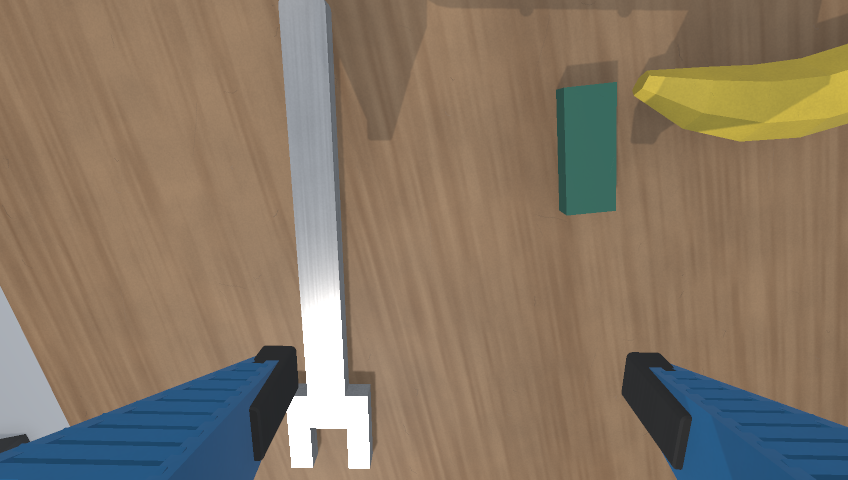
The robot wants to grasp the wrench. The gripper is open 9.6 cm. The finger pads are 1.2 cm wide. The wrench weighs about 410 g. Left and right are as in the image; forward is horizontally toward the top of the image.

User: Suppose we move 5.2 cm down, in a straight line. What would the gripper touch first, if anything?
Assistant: Nothing

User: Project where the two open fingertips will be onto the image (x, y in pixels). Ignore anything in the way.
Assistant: (334, 300) and (569, 304)

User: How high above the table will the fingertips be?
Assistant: 3.5 cm

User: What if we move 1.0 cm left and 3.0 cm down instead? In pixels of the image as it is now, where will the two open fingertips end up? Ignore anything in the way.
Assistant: (294, 322) and (559, 327)

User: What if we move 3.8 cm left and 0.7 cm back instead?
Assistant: (173, 388) and (492, 394)

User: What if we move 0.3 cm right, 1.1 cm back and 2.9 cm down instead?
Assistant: (331, 352) and (595, 357)

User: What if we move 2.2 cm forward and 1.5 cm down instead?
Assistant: (306, 280) and (611, 285)

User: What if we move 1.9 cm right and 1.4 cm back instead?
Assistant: (364, 410) and (681, 416)

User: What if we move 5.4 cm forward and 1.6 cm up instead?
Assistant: (260, 196) and (680, 203)

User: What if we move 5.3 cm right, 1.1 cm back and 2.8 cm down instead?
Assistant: (467, 356) and (734, 361)

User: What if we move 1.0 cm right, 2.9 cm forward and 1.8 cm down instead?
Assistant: (339, 255) and (641, 260)
